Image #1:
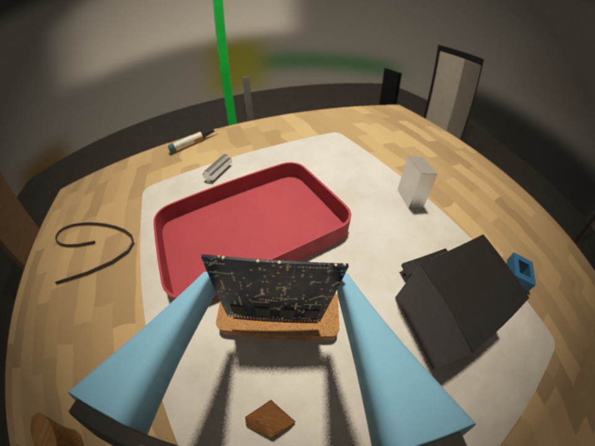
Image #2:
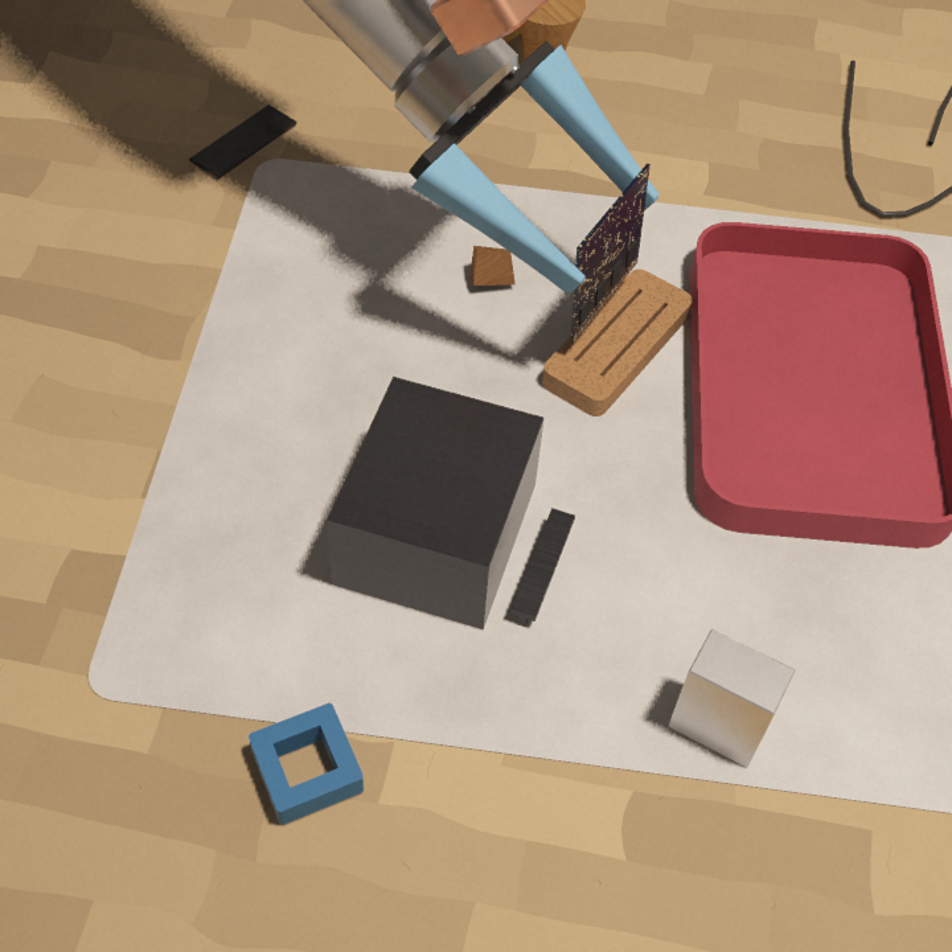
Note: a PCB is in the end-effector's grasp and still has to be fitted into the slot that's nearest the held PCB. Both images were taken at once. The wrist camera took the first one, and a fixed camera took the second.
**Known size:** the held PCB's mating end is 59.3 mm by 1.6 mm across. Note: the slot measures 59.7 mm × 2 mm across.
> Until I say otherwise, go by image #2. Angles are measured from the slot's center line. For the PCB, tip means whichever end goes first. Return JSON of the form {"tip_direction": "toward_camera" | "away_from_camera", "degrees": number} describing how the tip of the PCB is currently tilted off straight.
{"tip_direction": "away_from_camera", "degrees": 5}

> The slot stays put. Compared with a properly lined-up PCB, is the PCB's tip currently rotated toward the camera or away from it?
The tip is rotated 5° away from the camera.

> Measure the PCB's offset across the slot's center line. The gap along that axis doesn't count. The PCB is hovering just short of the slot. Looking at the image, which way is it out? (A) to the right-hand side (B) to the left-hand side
B

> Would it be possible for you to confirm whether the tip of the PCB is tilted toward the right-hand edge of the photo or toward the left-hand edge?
It is tilted toward the right-hand edge.

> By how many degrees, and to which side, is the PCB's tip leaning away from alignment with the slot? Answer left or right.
3 degrees, right

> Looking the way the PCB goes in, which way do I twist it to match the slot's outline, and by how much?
Clockwise, 2°
